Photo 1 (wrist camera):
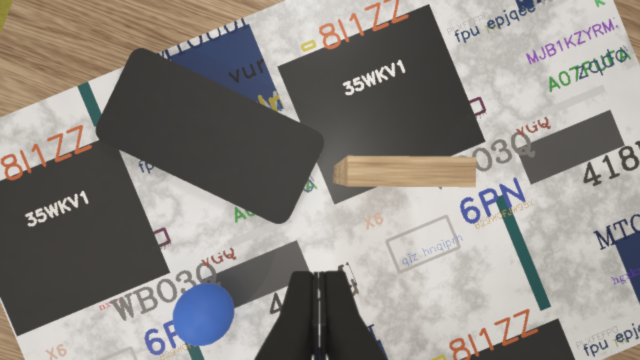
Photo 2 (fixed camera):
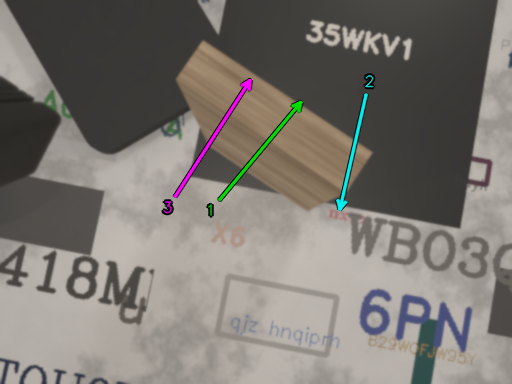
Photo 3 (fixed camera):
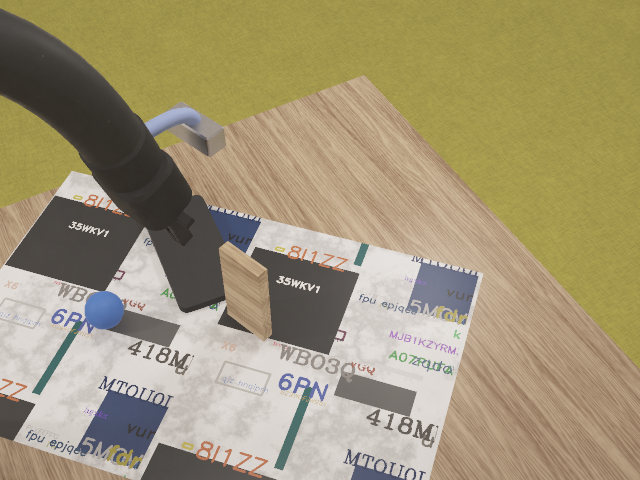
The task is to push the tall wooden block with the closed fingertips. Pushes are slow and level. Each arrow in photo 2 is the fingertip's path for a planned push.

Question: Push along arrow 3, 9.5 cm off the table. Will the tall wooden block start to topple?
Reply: Yes
